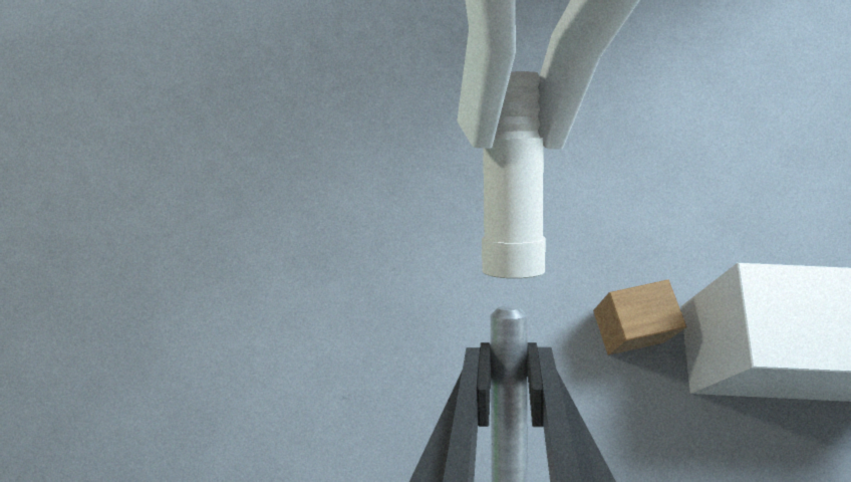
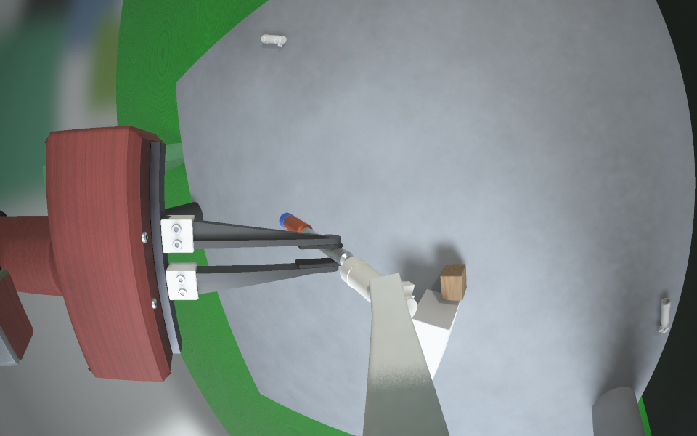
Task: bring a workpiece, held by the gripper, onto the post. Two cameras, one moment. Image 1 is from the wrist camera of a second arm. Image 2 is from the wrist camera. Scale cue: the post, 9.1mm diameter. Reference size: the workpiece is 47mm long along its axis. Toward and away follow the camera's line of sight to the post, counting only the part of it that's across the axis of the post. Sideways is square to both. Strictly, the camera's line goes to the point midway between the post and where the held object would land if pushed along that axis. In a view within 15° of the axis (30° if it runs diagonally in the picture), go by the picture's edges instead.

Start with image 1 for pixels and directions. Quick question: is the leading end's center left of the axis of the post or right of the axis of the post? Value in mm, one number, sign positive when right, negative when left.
+1.2

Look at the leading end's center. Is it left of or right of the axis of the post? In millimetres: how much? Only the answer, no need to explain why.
1.2 mm right

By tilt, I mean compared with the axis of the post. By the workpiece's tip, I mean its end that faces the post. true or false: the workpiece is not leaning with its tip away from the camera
false

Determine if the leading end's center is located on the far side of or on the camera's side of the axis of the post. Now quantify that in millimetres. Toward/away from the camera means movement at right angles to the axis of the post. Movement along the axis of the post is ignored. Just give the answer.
3.7 mm to the camera's side
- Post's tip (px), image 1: (508, 308)
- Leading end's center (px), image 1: (513, 271)
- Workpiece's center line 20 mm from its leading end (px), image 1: (513, 188)
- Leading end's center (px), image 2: (352, 269)
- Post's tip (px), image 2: (348, 260)
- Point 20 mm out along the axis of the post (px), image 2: (369, 273)
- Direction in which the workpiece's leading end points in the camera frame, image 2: [-0.47, -0.23, 0.85]
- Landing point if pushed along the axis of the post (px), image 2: (342, 263)
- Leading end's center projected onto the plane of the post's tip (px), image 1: (513, 311)

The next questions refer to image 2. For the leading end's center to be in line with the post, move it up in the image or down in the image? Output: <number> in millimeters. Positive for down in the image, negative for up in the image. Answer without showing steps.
-3.0

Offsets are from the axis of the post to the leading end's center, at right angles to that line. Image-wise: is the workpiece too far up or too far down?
Too far down
